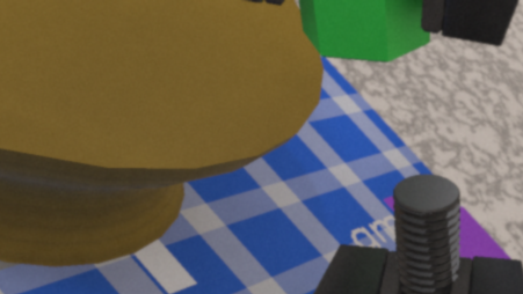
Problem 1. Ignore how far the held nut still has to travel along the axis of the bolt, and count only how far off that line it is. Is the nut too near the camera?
No
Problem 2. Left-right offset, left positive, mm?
6.0 mm
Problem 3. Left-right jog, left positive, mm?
-6.0 mm
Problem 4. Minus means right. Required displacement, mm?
-6.0 mm
